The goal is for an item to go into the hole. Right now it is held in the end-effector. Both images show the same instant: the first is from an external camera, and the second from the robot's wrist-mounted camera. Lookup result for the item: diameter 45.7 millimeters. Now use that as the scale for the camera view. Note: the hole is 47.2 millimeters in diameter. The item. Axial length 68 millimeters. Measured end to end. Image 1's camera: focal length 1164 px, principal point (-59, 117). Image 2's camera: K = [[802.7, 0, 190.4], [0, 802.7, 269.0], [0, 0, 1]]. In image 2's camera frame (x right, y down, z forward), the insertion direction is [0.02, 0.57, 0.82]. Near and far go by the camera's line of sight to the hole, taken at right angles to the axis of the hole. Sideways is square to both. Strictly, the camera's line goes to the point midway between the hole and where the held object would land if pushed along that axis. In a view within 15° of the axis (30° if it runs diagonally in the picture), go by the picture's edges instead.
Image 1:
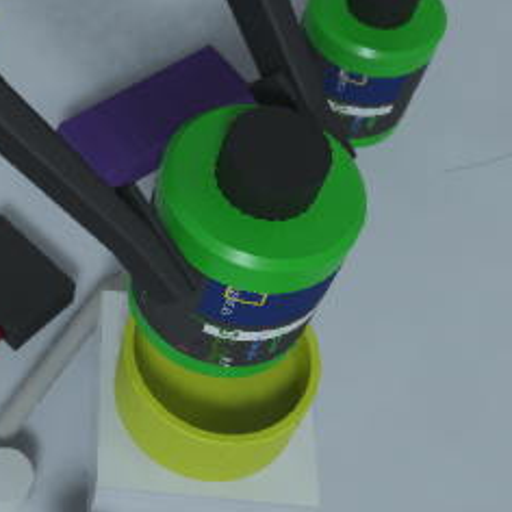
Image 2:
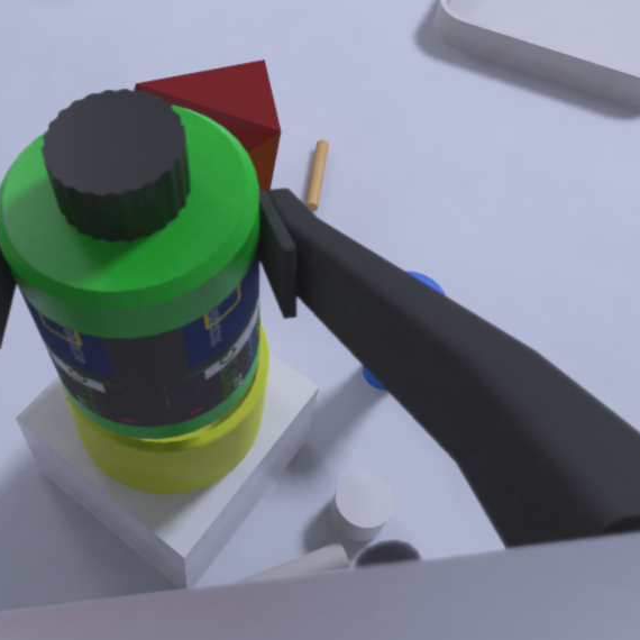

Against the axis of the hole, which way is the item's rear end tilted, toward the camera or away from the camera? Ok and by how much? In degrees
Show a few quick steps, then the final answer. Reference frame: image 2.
Bottom at (159, 347)
50 mm back along its center line: (128, 209)
If it were straight, that would be at (145, 209)
The difference has a component of 1.4 px away from the camera
At about 4.43 px/mm, that's 1.4 / 4.43 = 0.3 mm
Its rear end leans asin(0.3 / 50) = 0° that way
Answer: 0°
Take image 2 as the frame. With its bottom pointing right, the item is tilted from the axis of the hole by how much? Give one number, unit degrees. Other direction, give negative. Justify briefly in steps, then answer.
Bottom at (159, 347)
50 mm back along its center line: (128, 209)
If it were straight, that would be at (145, 209)
The difference has a component of 16.6 px left
At about 5.7 px/mm, that's 16.6 / 5.7 = 2.9 mm
Its rear end leans asin(2.9 / 50) = 3° that way, so its bottom points right
Answer: +3
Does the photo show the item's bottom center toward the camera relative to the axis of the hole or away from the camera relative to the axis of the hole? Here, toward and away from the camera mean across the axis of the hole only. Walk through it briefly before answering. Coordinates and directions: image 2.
Image 2: bottom at (159, 347), hole at (164, 352)
Image 1: bottom at (213, 300), hole at (221, 349)
Let g be the gap along the axis, d the offset away from image 2's camera, and s the offset to the right in image 2
s ≈ -1.1 mm
In image 2 it looks 1.2 mm out along the axis: 0.48 g + 0.88 d + 0.01 s = 1.2
In image 1 it looks 11.0 mm out along the axis: 0.45 g - 0.37 d - 0.81 s = 11.0
Solving: g = 16.3 mm, d = -7.5 mm
Answer: toward
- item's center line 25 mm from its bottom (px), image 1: (235, 250)
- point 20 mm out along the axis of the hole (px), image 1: (234, 316)
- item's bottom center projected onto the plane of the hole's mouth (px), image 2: (162, 380)
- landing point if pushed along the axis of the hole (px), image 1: (203, 327)
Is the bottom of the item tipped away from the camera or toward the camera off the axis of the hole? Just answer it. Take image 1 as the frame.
toward
